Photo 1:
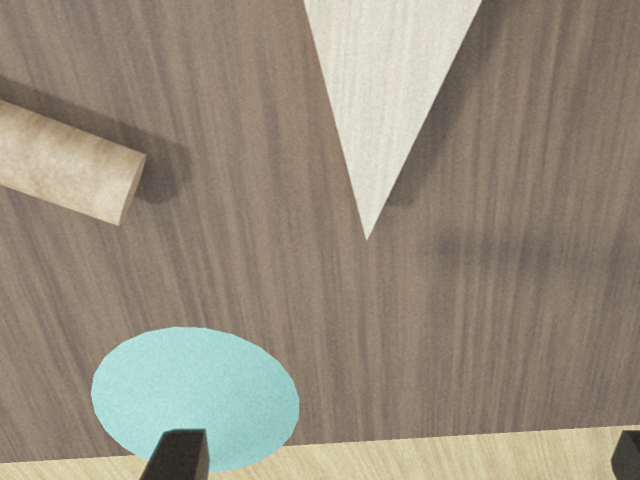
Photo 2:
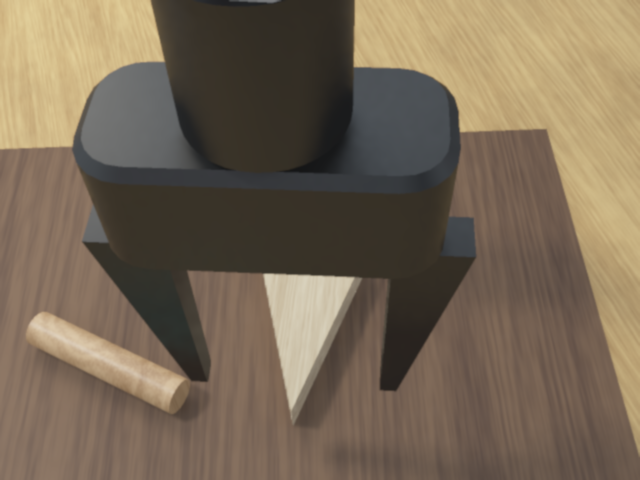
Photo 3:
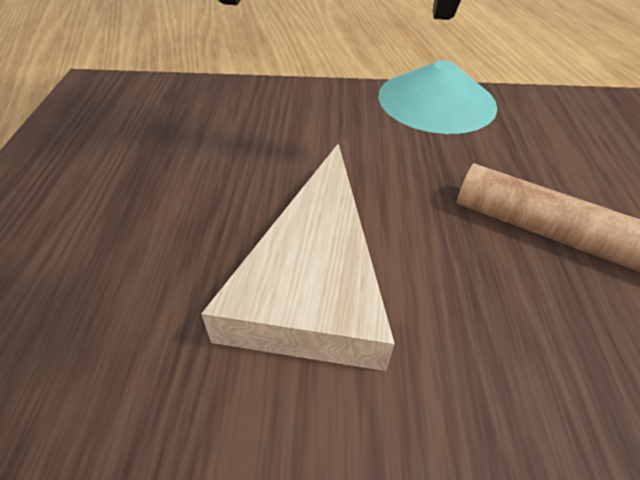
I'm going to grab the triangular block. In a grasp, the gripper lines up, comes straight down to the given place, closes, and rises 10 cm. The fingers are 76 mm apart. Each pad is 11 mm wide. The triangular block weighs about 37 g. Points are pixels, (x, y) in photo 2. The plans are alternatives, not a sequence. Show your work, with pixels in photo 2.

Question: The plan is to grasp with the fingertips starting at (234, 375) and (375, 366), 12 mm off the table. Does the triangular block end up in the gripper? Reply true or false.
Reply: Way in: clear.
The fingers overlap it by 7 mm from their tips.
Width at the pads: 18 mm
Once gripped, the pads press on it about 15° from head-on.
Weight: about 37 g
Center of mass: (306, 308), 41 mm horizontally from the middle of where it's gripped
The pads can hold that.
Answer: true

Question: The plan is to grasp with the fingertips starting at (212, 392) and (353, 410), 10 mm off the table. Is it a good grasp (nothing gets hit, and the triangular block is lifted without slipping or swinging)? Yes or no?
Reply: Way in: clear.
The fingers overlap it by 9 mm from their tips.
Width at the pads: 8 mm
Once gripped, the pads press on it about 15° from head-on.
Weight: about 37 g
Center of mass: (306, 308), 59 mm horizontally from the middle of where it's gripped
The pads can hold that.
Answer: Yes

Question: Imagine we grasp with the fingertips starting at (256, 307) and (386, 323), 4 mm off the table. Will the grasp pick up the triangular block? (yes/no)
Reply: Way in: clear.
The fingers overlap it by 15 mm from their tips.
Width at the pads: 44 mm
Once gripped, the pads press on it about 15° from head-on.
Weight: about 37 g
Center of mass: (306, 308), 0 mm horizontally from the middle of where it's gripped
The pads can hold that.
Answer: yes
